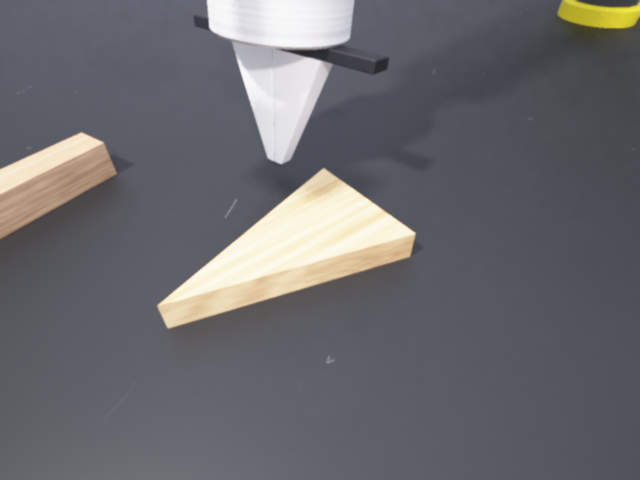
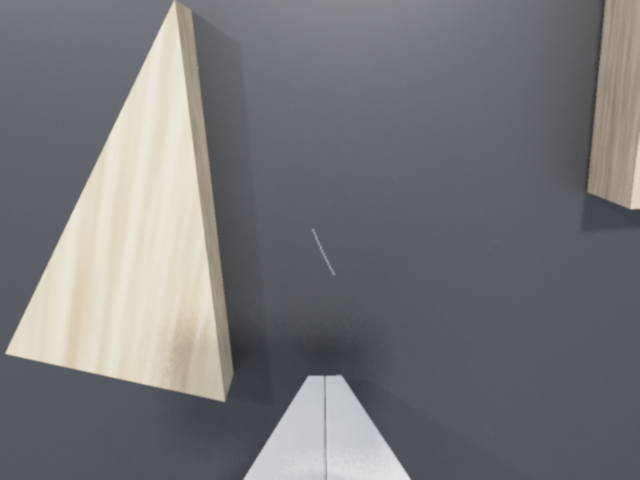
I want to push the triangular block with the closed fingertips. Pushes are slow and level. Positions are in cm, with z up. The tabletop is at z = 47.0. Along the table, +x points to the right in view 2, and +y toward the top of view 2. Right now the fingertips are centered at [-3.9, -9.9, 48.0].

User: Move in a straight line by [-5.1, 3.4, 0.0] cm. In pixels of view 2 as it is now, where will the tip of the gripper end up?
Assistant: [164, 291]

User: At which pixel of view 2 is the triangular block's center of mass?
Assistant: [142, 262]

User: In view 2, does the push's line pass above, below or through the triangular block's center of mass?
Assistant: Below it

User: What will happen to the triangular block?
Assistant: It slides, and turns clockwise by about 15° (seen from above).
